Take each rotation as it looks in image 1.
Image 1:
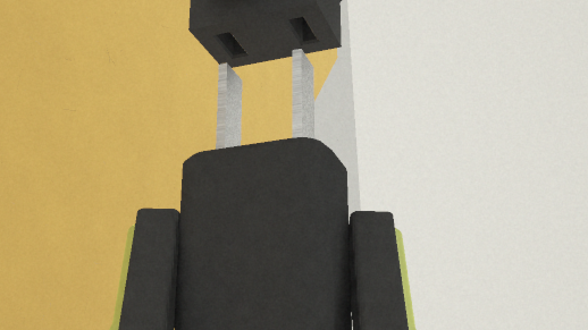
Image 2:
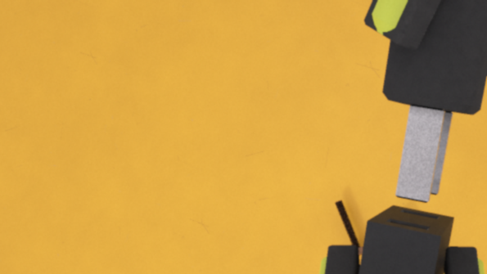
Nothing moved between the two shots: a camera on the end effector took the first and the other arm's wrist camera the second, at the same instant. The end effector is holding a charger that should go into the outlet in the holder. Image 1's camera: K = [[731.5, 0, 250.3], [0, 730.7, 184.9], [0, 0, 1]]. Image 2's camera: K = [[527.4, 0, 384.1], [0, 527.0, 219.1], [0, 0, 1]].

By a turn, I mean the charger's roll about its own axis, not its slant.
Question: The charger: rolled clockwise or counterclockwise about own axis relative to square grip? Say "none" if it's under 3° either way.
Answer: Counterclockwise
